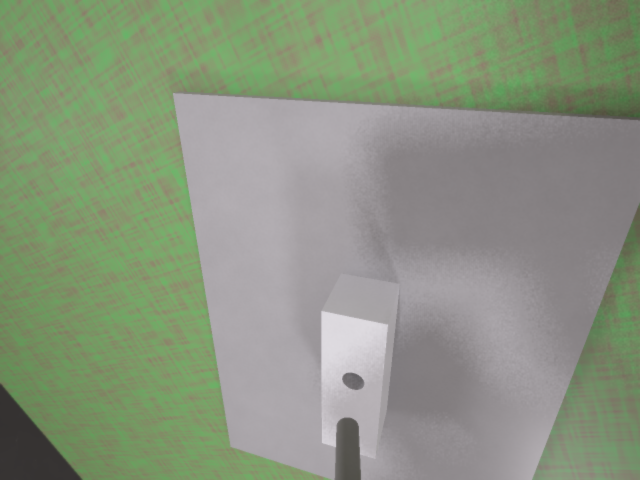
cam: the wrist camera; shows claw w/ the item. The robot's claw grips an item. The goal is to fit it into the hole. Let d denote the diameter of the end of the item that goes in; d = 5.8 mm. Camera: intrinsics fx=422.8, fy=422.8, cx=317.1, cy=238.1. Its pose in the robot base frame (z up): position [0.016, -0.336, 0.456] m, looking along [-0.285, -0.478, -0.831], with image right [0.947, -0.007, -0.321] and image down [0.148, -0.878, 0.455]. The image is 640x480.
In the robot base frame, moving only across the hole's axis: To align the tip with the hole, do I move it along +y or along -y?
-y
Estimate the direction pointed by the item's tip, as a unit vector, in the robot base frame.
[-0.25, -0.26, -0.93]
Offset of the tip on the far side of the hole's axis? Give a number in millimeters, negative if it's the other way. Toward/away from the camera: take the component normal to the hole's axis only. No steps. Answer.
-4
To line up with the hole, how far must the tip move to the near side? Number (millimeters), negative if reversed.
-4
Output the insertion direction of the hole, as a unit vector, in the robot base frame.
[0.00, 0.00, -1.00]
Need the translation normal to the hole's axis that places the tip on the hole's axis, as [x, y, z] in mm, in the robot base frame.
[-3.0, -3.3, 0.0]
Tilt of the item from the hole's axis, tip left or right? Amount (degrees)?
left, 11.3 deg
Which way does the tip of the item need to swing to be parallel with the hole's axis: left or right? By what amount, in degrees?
right, 11.3 deg
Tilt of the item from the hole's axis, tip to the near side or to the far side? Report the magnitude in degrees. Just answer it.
far side, 18.0 deg
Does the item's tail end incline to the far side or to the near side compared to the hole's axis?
near side
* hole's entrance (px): (353, 381)
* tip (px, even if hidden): (347, 425)
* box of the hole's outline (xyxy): [342, 372, 364, 389]
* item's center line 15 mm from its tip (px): (347, 469)
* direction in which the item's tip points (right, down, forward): [0.07, -0.23, 0.97]
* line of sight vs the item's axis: 37.2 deg
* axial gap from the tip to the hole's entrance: 18 mm
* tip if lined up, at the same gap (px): (336, 431)
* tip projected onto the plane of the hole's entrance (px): (363, 375)
